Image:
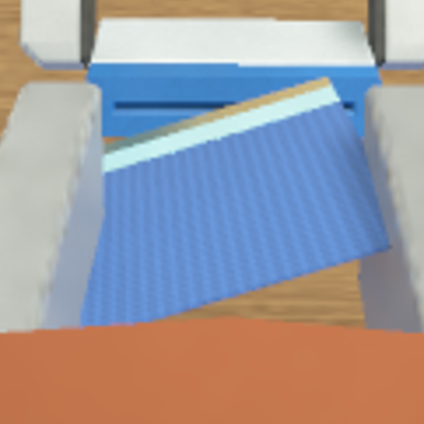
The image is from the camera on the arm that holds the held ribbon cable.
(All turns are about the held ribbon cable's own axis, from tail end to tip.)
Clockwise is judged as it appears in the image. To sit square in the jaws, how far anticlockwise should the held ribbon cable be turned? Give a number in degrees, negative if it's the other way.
-17

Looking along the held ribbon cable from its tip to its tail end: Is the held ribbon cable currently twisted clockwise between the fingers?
Yes

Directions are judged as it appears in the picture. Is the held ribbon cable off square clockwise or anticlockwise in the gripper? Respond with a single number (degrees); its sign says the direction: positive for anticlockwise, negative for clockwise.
17

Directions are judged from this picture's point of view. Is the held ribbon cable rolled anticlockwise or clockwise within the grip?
Anticlockwise
